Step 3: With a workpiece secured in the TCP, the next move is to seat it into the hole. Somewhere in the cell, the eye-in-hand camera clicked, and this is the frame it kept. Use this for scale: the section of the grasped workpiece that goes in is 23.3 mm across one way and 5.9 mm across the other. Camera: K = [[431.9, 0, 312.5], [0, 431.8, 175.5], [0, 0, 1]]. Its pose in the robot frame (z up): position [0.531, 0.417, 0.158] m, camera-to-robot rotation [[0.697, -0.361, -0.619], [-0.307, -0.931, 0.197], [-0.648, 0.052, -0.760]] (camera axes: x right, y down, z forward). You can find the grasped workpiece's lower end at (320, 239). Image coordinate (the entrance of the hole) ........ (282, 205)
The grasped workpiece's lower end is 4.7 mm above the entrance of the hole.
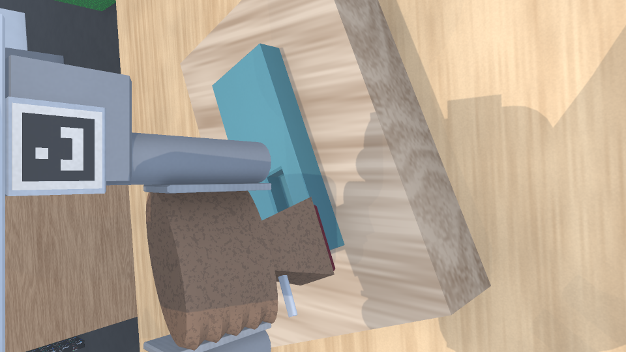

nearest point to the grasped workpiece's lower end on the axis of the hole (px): (273, 206)
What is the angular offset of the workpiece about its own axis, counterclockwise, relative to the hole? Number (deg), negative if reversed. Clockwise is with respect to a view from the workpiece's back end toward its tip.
1
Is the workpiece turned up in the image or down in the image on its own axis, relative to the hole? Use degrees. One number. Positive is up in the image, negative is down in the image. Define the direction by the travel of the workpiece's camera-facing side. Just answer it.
1
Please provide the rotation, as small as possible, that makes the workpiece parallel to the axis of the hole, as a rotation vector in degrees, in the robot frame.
[3, 0, 0]
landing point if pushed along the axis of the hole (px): (328, 237)
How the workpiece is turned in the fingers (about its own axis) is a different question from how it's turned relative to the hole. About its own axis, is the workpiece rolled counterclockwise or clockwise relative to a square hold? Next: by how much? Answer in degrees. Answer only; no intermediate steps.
counterclockwise, 22°
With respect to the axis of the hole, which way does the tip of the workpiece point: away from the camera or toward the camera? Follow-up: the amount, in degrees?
toward, 1°
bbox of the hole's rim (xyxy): [265, 168, 301, 241]
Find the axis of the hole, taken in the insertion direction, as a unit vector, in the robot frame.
[0.00, 0.00, -1.00]
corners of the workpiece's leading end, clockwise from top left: (305, 211), (316, 206), (335, 268), (323, 272)
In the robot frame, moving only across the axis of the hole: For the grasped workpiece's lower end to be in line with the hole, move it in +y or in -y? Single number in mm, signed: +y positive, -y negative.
17.6
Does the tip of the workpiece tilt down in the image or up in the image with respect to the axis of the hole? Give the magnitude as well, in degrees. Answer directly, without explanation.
down, 3°
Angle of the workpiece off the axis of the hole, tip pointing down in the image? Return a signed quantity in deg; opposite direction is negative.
3
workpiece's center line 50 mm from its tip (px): (193, 260)
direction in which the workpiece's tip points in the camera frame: [0.67, 0.00, 0.74]
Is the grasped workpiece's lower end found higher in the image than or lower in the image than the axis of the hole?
lower
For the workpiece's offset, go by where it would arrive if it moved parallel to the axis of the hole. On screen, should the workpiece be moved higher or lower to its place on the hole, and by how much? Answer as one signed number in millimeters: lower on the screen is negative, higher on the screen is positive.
+14.7 mm
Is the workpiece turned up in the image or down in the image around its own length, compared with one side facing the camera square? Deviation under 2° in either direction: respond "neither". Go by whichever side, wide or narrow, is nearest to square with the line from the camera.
up
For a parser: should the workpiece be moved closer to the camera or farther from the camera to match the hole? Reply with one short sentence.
It should be moved farther from the camera.
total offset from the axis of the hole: 24.5 mm
